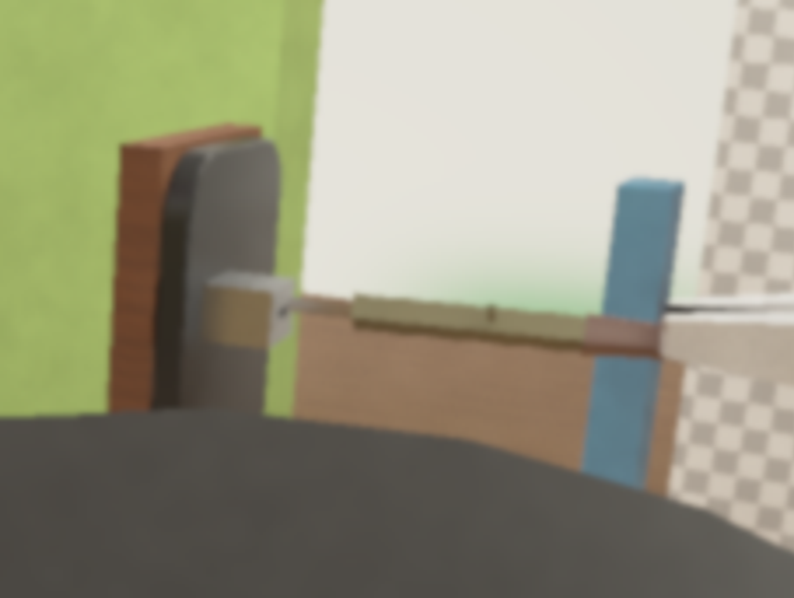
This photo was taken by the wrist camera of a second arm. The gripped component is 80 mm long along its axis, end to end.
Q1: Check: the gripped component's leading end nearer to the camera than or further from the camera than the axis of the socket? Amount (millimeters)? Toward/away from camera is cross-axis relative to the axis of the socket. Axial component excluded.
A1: Hard to tell from this view: probably between 3 mm nearer and 8 mm further. A closer look or another angle would help.

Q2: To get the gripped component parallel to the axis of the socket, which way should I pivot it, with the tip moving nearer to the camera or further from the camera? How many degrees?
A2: 5° further

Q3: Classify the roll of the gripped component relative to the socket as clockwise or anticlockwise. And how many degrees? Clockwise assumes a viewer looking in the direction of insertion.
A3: Unclear from this view: somewhere between 60° clockwise and 16° clockwise. I'd look again from closer, or from another side.

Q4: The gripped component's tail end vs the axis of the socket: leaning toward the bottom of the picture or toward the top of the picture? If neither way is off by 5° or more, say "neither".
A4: neither

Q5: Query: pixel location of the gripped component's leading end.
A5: (290, 305)

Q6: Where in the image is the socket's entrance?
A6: (282, 313)

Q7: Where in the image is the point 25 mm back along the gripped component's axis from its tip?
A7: (436, 319)

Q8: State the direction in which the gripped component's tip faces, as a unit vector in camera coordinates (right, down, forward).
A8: [-0.98, -0.11, 0.16]

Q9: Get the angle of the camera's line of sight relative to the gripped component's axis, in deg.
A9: 82

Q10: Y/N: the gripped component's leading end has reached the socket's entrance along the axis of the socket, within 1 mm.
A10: Yes

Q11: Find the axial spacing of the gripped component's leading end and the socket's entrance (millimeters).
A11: 0

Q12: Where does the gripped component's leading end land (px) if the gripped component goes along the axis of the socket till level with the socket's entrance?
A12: (287, 304)

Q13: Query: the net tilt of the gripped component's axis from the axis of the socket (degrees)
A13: 6
